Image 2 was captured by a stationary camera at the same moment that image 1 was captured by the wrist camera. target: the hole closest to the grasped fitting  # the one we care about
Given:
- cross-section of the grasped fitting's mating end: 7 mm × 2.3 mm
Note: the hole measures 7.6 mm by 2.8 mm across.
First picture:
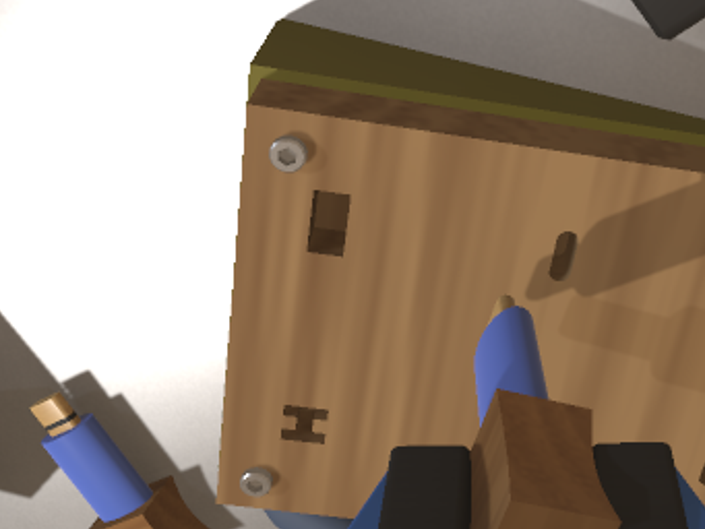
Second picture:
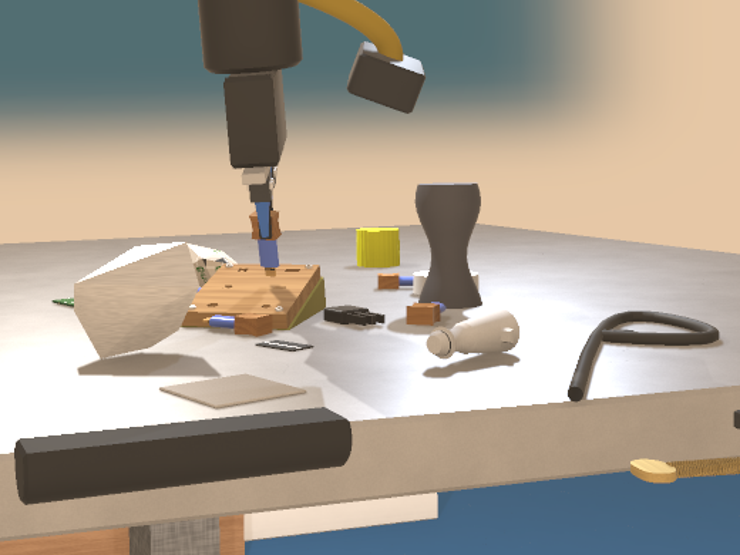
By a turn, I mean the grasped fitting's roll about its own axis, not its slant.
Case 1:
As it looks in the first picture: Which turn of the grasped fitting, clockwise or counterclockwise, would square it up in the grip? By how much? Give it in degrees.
counterclockwise, 21°
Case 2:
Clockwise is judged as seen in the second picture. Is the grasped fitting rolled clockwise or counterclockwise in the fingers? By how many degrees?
clockwise, 21°
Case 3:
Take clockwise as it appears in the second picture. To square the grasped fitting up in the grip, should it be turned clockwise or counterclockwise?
counterclockwise
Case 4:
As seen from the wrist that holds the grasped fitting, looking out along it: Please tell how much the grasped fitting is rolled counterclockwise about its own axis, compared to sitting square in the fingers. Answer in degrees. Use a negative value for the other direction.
-21
